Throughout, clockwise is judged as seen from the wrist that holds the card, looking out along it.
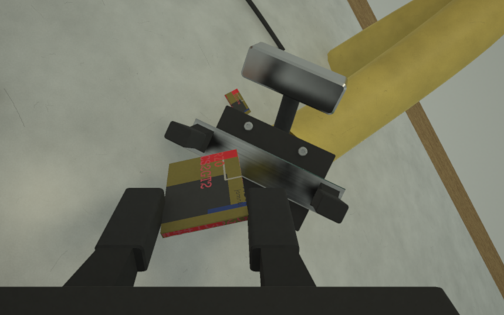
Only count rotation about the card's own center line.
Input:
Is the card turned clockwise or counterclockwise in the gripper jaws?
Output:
Counterclockwise
